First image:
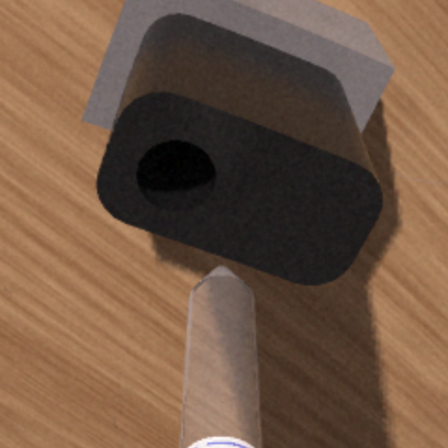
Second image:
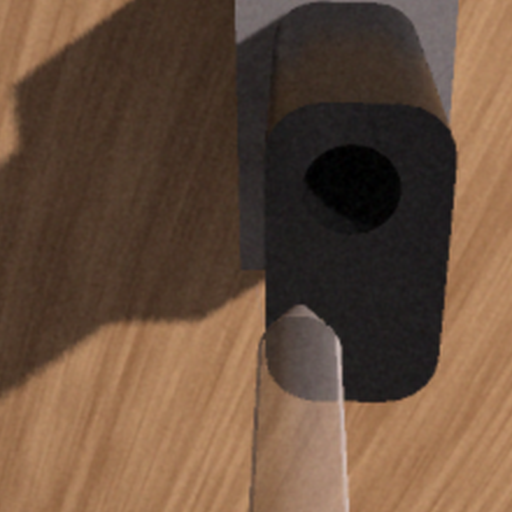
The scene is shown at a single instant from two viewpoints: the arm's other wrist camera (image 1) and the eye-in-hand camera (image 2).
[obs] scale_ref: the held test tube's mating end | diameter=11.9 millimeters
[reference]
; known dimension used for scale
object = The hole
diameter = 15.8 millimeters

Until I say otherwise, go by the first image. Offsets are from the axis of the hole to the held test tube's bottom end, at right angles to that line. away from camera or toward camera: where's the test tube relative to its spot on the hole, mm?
away from camera, 12 mm

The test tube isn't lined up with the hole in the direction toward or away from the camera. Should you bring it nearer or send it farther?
Nearer

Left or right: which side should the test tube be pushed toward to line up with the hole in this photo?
left

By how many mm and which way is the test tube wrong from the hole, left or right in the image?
10 mm right
